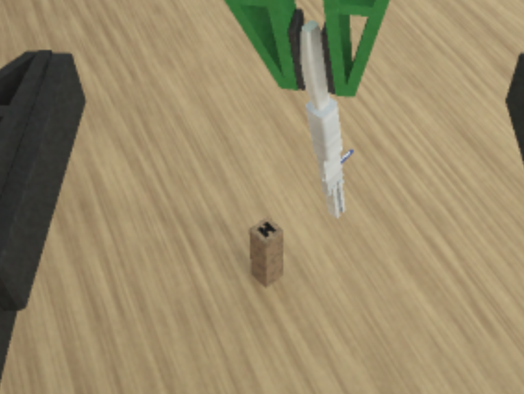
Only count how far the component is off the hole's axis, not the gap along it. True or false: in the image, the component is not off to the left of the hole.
True
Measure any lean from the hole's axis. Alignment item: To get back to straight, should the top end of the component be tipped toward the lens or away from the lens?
The top end should be tipped 9° away from the lens.
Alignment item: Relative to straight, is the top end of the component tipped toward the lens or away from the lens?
The top end is tipped 9° toward the lens.
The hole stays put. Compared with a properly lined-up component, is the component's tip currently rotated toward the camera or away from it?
The tip is rotated 9° away from the camera.
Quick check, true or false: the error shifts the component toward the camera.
False
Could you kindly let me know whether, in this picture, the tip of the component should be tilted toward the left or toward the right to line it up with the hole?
The tip should be tilted toward the left.
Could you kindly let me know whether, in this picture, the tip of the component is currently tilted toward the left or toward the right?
The tip is tilted toward the right.
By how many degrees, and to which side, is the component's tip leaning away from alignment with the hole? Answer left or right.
8 degrees, right
